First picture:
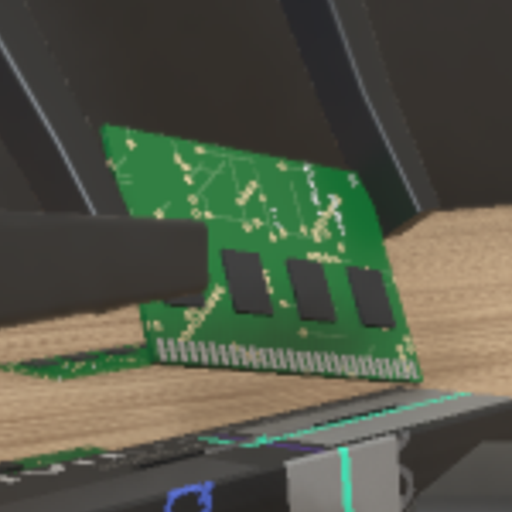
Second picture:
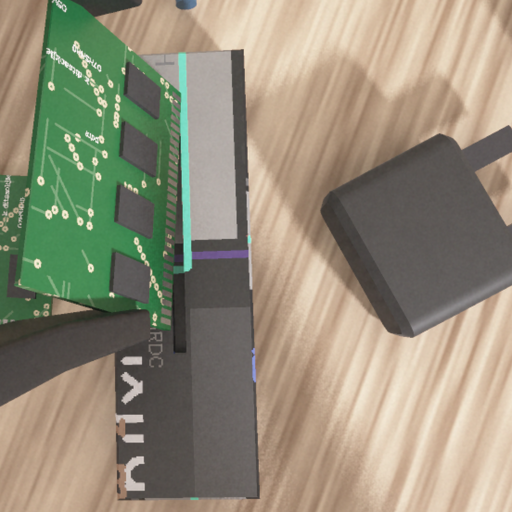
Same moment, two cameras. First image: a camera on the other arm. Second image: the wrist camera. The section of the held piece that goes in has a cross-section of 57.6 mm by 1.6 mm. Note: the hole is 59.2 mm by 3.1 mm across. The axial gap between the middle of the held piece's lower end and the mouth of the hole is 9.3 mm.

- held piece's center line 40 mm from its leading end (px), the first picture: x=245, y=168
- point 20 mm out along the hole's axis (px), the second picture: x=169, y=219
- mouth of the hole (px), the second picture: x=176, y=231
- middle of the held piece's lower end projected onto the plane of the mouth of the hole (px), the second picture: x=177, y=212
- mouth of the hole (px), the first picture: x=279, y=434
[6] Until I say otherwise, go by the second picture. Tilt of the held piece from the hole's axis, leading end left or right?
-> right
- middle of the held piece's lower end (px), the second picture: x=173, y=206
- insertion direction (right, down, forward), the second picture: [0.06, 0.08, 1.00]
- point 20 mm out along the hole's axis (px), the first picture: x=271, y=313
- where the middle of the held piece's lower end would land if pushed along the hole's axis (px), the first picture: x=300, y=429
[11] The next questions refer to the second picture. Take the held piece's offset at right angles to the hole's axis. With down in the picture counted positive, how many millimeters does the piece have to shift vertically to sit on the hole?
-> 4.6 mm
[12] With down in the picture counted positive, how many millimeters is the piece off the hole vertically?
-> -4.6 mm
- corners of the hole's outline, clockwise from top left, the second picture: x=167, y=112, x=179, y=112, x=186, y=354, x=173, y=354
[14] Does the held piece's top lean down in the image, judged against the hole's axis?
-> no
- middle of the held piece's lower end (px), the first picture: x=297, y=374
